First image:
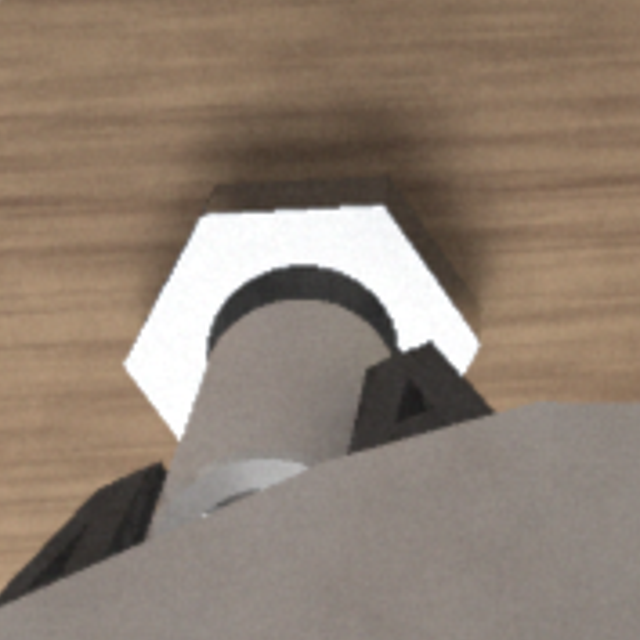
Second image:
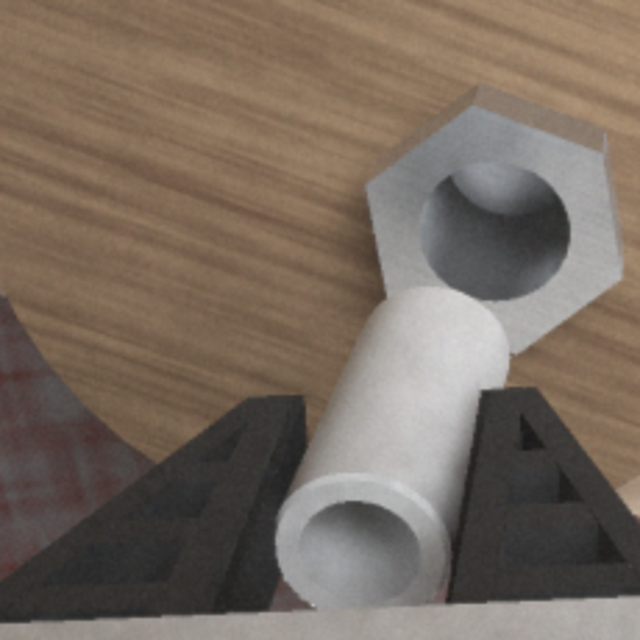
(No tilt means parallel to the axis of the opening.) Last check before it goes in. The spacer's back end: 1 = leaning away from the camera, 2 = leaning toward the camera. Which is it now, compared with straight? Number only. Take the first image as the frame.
2
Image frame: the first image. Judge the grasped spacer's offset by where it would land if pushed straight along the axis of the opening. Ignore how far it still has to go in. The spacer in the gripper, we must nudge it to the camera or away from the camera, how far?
Away from the camera, 4.6 mm.
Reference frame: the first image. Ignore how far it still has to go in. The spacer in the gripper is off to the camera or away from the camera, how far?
To the camera, 4.6 mm.
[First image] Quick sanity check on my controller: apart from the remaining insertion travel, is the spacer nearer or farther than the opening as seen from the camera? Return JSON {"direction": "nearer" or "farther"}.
{"direction": "nearer"}
